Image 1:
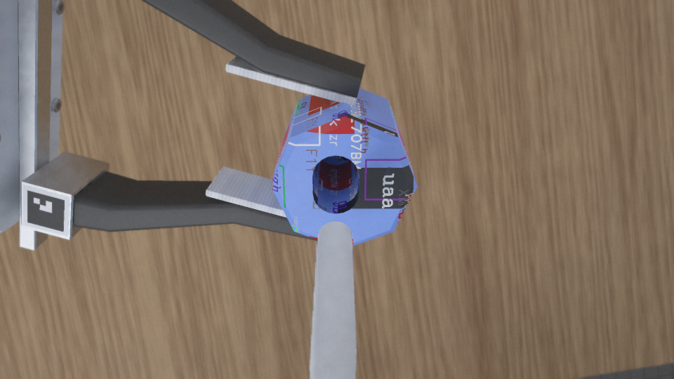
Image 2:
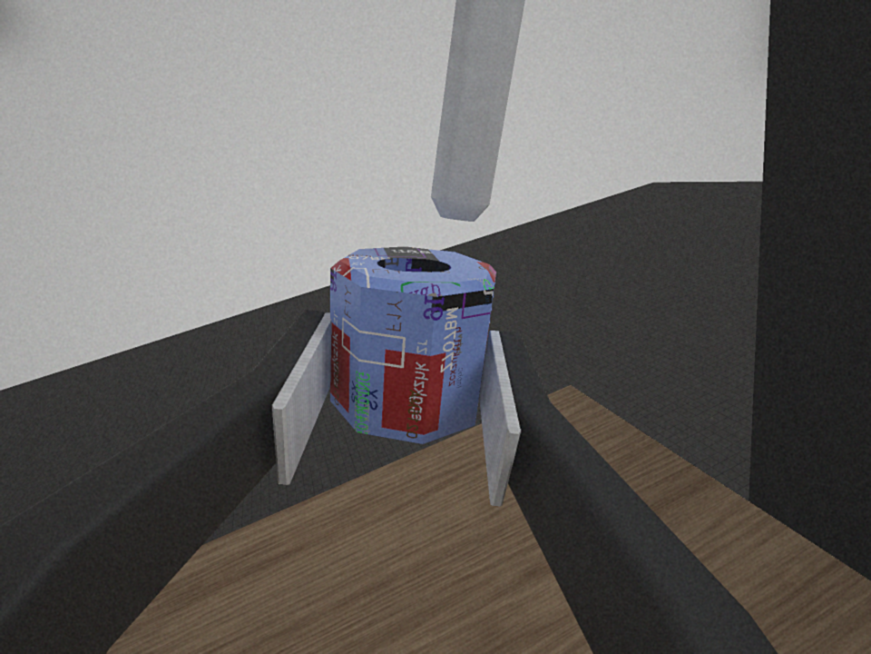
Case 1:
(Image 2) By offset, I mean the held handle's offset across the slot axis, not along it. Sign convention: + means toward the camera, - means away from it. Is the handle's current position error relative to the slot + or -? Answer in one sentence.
The error is -.

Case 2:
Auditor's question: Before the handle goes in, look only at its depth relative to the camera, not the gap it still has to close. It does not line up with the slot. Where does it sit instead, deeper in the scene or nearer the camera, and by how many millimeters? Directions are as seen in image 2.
Deeper in the scene, 1.8 mm

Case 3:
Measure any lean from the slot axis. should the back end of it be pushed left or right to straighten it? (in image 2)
left

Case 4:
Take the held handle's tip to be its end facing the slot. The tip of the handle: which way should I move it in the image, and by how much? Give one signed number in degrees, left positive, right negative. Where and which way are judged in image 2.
-3°

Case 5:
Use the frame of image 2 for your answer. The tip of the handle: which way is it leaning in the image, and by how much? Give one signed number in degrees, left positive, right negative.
3°

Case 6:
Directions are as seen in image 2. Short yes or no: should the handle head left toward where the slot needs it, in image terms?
Yes

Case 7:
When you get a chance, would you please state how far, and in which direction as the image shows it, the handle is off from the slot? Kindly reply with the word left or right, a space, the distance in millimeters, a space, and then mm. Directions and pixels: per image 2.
right 9.0 mm

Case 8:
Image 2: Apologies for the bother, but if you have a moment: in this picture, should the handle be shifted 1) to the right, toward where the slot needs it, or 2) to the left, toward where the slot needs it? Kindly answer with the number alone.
2
